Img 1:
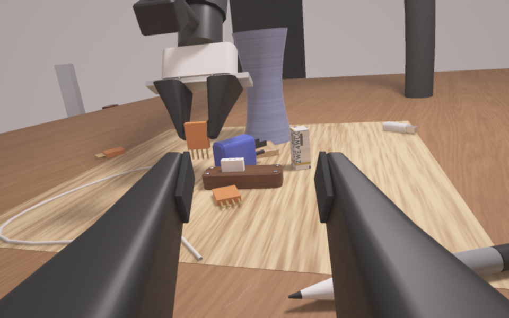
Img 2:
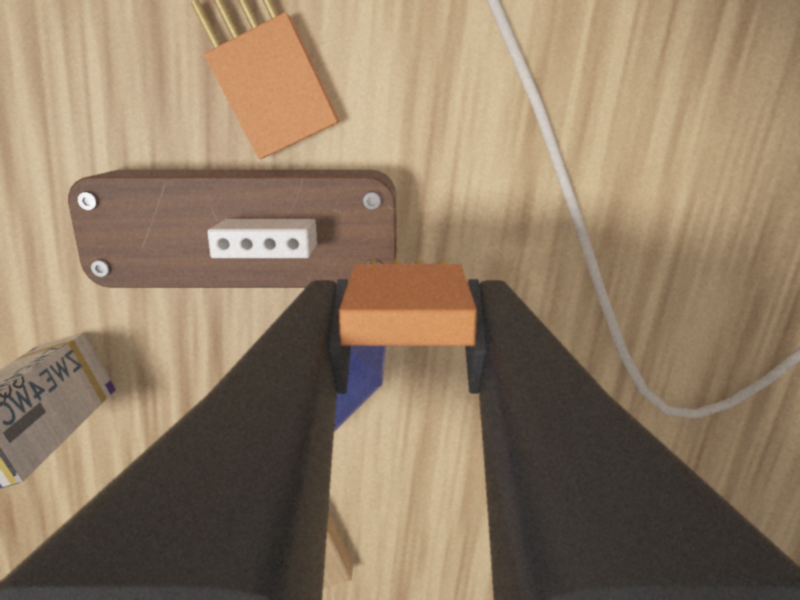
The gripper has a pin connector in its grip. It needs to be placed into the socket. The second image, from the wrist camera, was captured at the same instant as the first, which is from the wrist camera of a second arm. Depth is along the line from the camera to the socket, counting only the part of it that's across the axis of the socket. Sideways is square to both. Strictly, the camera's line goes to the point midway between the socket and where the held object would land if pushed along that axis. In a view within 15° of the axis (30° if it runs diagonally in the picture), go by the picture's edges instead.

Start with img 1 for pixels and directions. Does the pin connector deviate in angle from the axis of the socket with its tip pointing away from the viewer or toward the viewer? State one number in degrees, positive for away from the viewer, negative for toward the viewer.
0
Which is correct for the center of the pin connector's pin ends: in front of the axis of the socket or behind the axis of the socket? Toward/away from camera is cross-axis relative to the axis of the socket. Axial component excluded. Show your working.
Img 1: tip at (200,159), socket at (232,159)
Img 2: tip at (407,262), socket at (258,244)
Let g be the gap along the axis, d the offset away from img 1's camera, and s the offset to the right in img 1
s ≈ -30.1 mm
In img 1 it looks 3.8 mm out along the axis: 0.95 g + 0.3 d + 0.01 s = 3.8
In img 2 it looks 25.1 mm across the axis (down is positive): 0.91 d - 0.42 s = 25.1
Solving: g = 0.0 mm, d = 13.7 mm
So: Behind
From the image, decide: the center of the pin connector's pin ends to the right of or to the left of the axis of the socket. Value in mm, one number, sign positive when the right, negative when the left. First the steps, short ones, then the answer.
Tip at (200,159), socket at (232,159)
Gap along the axis ≈ 0.1 mm
Pushed straight in, it lands at (200,159)
Its miss has a component of 31.0 px to the left
Scale that way ≈ 1.03 px/mm
Offset = 31.0 / 1.03 = 30.1 mm
So: -30.1
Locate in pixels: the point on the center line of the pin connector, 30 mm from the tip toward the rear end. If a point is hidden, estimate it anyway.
(196,129)
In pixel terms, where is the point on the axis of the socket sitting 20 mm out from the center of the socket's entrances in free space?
(229,139)
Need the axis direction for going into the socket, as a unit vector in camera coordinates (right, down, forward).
[0.09, 0.95, 0.31]
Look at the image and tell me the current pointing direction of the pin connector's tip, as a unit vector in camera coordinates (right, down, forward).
[0.09, 0.95, 0.31]
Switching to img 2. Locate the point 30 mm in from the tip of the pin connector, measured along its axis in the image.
(407,312)
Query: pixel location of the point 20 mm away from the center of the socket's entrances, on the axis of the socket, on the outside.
(230,271)
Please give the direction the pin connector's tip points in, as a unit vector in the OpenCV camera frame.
[0.00, -0.33, 0.95]
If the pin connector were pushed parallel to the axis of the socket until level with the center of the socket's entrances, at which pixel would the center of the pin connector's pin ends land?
(407,262)
